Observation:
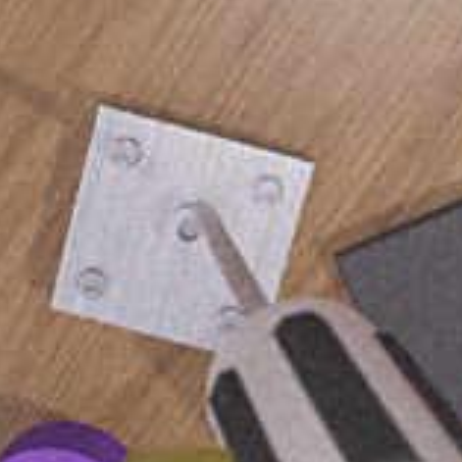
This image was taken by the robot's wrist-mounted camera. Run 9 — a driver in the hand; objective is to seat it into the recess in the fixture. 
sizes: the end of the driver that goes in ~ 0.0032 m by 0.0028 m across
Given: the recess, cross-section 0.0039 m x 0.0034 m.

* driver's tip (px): [201, 209]
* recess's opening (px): [188, 230]
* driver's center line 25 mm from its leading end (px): [227, 255]
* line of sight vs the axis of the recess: 13°
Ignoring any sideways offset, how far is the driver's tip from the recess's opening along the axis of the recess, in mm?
Unclear from nearly end-on: roughly 0 to 18 mm. A look from the side would help.
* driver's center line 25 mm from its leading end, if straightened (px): [180, 244]
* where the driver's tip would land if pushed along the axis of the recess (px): [206, 201]
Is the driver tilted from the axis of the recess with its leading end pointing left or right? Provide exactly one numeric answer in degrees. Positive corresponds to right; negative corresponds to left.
-13
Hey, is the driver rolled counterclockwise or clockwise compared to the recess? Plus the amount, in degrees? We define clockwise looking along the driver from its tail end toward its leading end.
Unclear from this view: somewhere between 5° clockwise and 26° counterclockwise. I'd look again from closer, or from another side.
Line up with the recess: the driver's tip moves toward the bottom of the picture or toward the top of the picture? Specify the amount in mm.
4 mm down
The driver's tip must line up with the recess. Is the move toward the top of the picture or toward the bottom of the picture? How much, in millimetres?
4 mm down
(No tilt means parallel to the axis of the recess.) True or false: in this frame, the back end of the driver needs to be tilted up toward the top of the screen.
True
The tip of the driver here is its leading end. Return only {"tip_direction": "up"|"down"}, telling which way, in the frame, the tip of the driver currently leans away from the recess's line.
{"tip_direction": "up"}
